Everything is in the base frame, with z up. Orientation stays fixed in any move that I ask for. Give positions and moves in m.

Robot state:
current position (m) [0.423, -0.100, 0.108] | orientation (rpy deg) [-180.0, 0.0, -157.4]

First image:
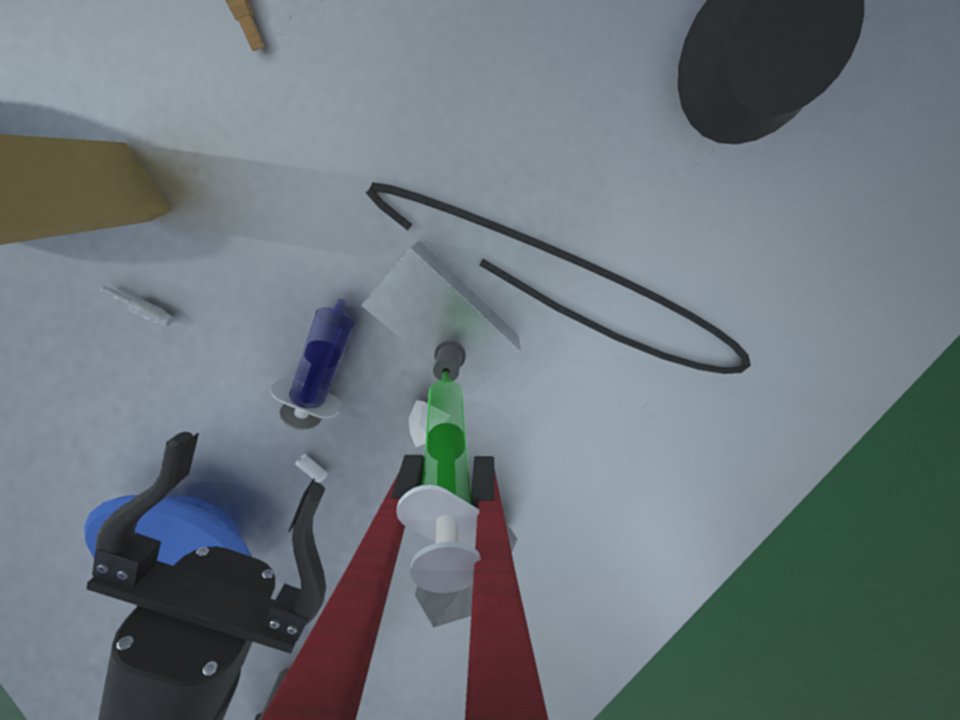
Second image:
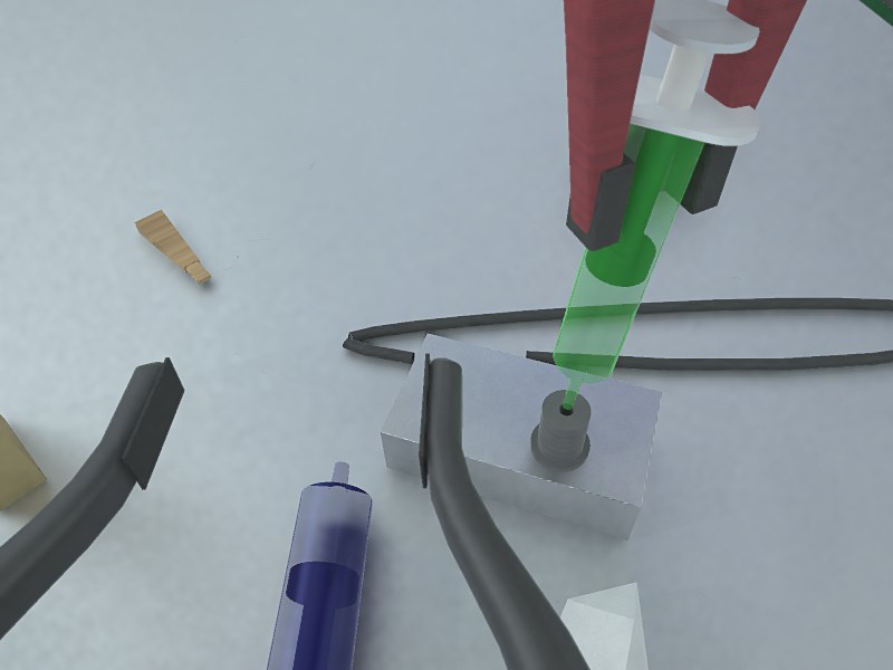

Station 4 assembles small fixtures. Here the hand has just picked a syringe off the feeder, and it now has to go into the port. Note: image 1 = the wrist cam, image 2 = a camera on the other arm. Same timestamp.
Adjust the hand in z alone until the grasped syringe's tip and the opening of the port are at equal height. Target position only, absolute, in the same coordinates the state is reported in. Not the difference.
[0.423, -0.100, 0.106]
